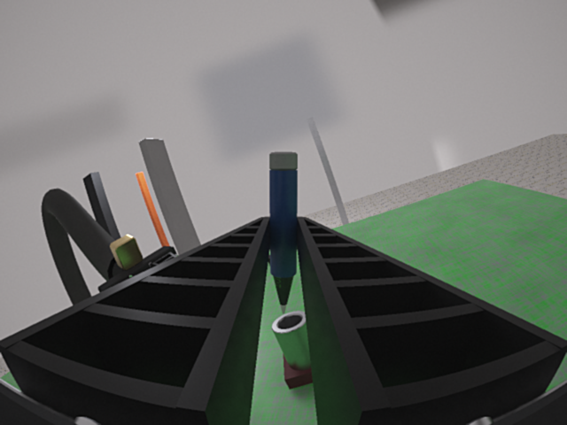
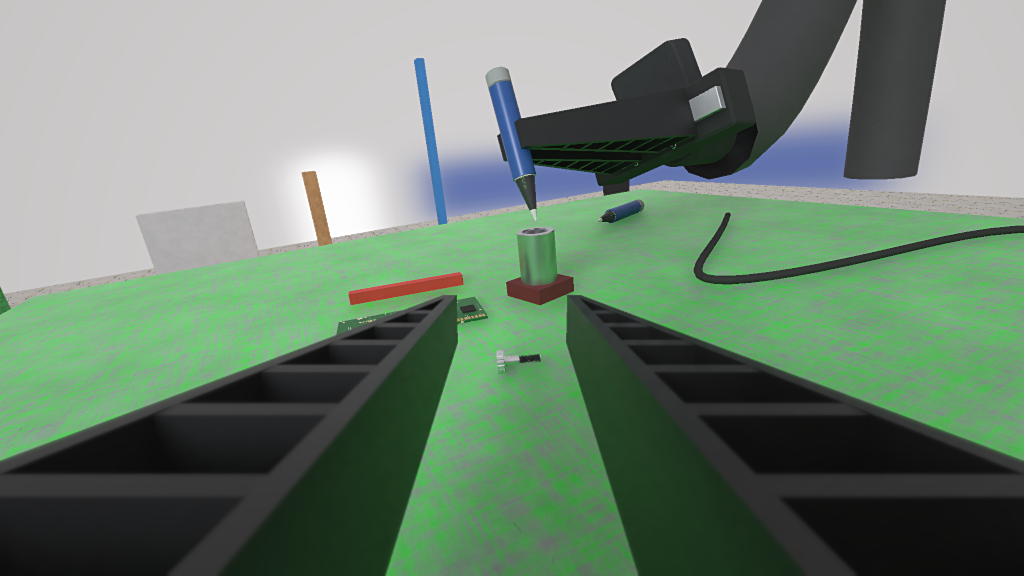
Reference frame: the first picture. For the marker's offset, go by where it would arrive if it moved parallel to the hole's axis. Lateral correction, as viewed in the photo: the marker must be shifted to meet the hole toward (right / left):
Right
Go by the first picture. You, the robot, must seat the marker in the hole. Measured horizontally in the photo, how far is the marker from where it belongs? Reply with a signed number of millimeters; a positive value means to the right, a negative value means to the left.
-1.5 mm
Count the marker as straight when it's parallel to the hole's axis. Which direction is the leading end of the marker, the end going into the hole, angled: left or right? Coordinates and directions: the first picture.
left
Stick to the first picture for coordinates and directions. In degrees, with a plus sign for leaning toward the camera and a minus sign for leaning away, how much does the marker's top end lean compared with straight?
+7°
